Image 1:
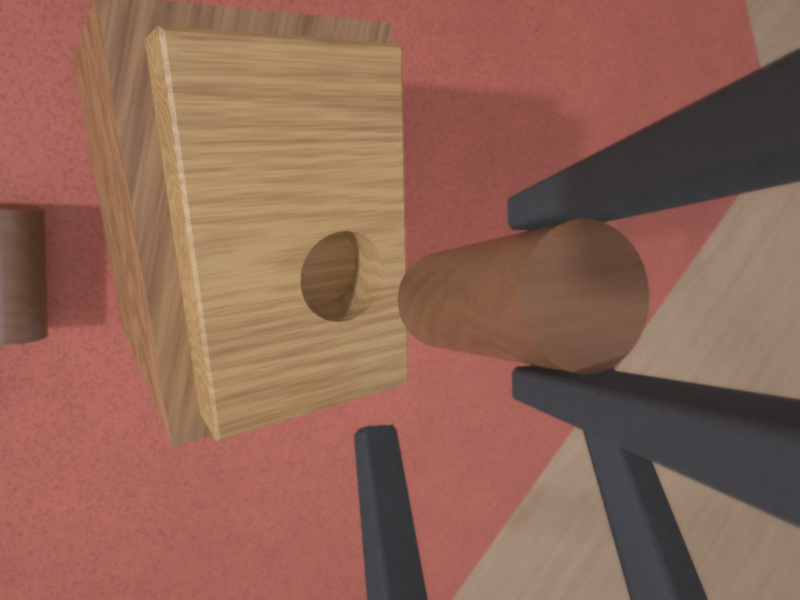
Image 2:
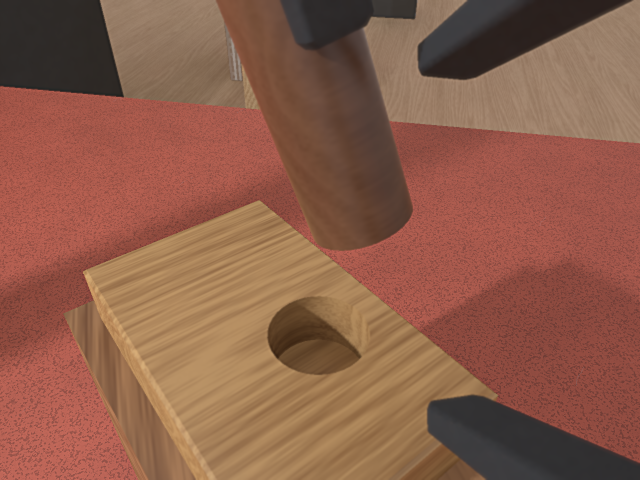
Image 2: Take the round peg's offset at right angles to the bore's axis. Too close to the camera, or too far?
Too far.
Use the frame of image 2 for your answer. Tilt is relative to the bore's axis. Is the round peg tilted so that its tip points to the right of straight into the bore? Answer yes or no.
yes
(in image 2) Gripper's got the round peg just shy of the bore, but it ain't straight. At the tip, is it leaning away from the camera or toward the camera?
Toward
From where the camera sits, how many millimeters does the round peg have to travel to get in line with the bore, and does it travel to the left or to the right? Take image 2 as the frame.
10 mm, to the left
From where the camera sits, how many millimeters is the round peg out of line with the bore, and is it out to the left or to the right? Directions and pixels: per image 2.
10 mm, to the right
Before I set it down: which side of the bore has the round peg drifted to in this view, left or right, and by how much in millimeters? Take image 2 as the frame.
Right, 10 millimeters
